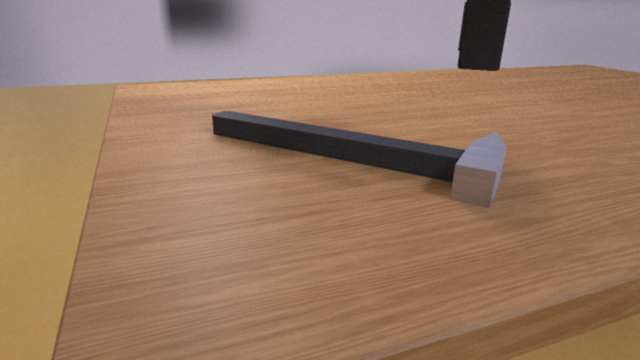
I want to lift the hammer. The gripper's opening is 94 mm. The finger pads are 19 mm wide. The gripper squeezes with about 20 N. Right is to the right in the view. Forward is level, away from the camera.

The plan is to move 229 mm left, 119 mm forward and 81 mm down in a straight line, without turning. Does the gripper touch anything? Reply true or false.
false
